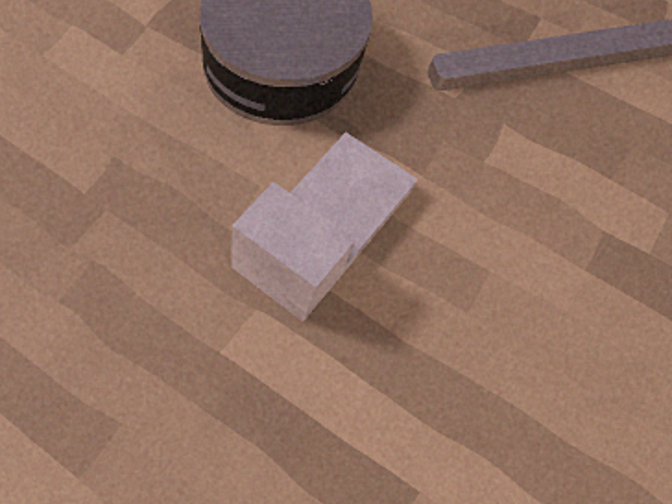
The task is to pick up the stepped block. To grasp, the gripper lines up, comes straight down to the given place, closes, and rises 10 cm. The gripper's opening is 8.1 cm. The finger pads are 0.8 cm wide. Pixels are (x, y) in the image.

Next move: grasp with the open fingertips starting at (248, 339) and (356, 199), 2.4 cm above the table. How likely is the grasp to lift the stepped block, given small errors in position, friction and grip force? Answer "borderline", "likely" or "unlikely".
likely
